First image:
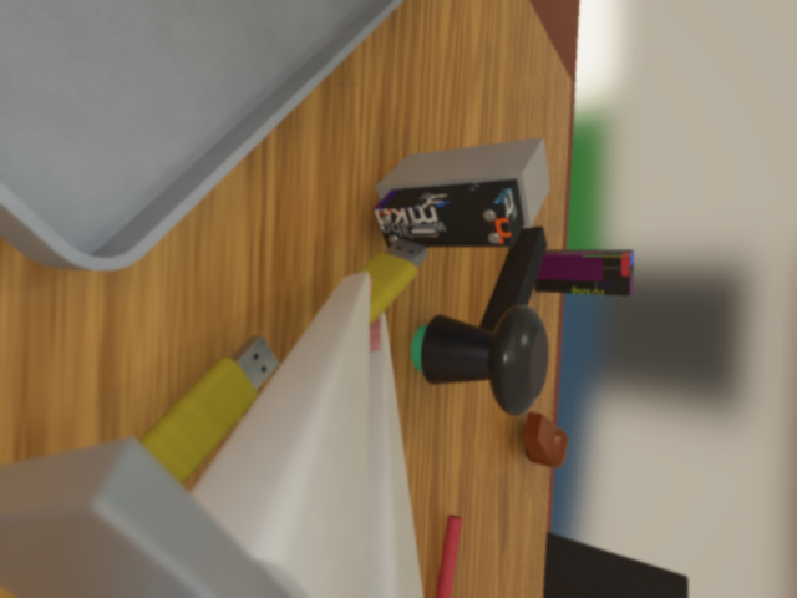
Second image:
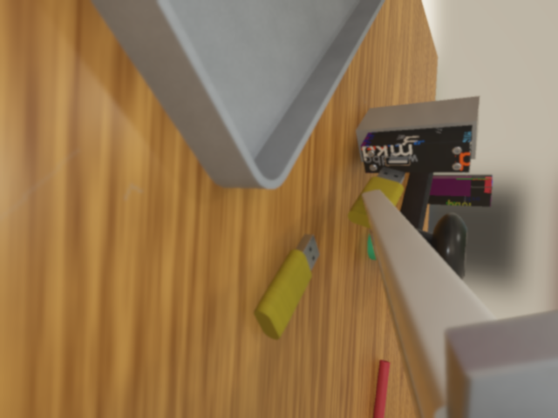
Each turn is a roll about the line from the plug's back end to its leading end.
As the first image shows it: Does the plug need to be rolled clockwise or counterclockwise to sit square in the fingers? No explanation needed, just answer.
counterclockwise
